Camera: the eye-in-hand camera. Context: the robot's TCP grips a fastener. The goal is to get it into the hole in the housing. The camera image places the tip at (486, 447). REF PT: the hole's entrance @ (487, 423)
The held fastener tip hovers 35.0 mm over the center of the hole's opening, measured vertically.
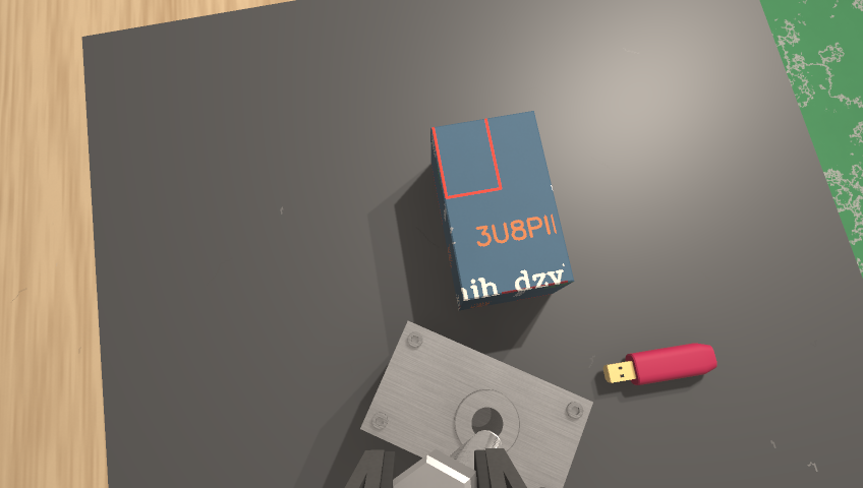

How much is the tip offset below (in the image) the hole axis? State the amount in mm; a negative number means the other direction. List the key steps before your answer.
Tip at (486, 447), hole at (487, 423)
Gap along the axis ≈ 35.0 mm
Pushed straight in, it lands at (477, 432)
Its miss has a component of 8.7 px toward the bottom of the picture
Scale that way ≈ 2.88 px/mm
Offset = 8.7 / 2.88 = 3.0 mm
=> 3.0
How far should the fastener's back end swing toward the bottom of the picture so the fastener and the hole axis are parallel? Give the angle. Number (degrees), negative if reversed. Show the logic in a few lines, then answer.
Tip at (486, 447)
50 mm back along its center line: (450, 486)
If it were straight, that would be at (509, 483)
The difference has a component of 4.2 px toward the bottom of the picture
At about 5.08 px/mm, that's 4.2 / 5.08 = 0.8 mm
Its back end leans asin(0.8 / 50) = 1° that way, so its tip points toward the top of the picture
=> -1
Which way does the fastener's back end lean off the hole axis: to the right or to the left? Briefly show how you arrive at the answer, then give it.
Tip at (486, 447)
50 mm back along its center line: (450, 486)
If it were straight, that would be at (509, 483)
The difference has a component of 58.9 px to the left
At about 4.74 px/mm, that's 58.9 / 4.74 = 12.4 mm
Its back end leans asin(12.4 / 50) = 14° that way, so its tip points to the right
=> Left
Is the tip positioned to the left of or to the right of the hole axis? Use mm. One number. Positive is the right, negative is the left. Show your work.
Tip at (486, 447), hole at (487, 423)
Gap along the axis ≈ 35.0 mm
Pushed straight in, it lands at (477, 432)
Its miss has a component of 10.1 px to the left
Scale that way ≈ 2.74 px/mm
Offset = 10.1 / 2.74 = 3.7 mm
=> -3.7
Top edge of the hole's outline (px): (486, 407)
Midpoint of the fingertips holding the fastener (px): (435, 481)
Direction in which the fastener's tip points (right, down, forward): [0.25, 0.19, 0.95]
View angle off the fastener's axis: 13 deg
